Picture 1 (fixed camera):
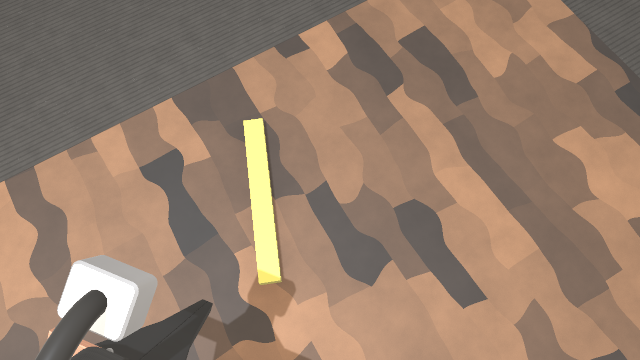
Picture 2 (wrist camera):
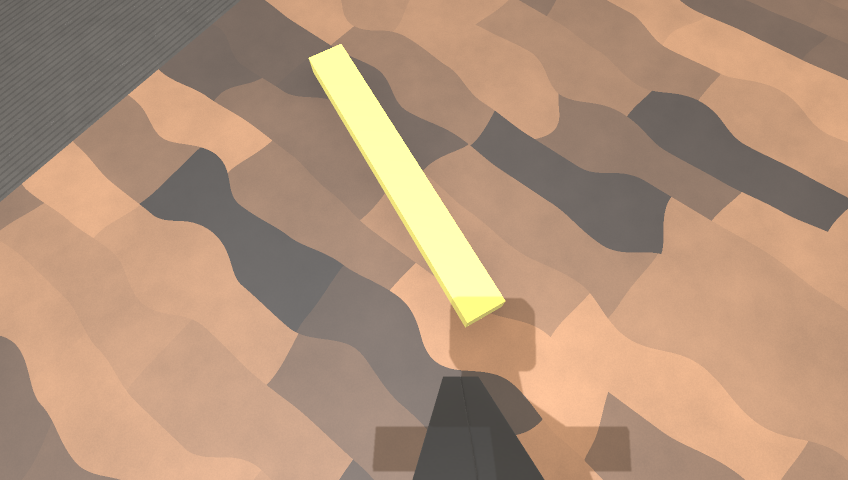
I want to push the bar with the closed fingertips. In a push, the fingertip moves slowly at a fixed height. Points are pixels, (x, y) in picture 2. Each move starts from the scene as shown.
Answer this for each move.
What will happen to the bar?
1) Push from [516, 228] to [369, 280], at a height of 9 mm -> It slides, and turns clockwise by about 30° (seen from above).
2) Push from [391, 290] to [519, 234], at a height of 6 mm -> It slides, and turns counterclockwise by about 25° (seen from above).
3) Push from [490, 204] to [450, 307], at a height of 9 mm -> It slides, and turns clockwise by about 15° (seen from above).
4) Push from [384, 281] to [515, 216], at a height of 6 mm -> It slides, and turns counterclockwise by about 30° (seen from above).
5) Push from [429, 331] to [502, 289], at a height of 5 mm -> It slides, and turns counterclockwise by about 15° (seen from above).
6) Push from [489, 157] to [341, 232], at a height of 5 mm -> It slides, and turns clockwise by about 35° (seen from above).
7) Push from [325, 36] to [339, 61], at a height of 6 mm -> It slides along with almost no turn.
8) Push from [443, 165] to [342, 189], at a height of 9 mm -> It slides, and turns clockwise by about 30° (seen from above).
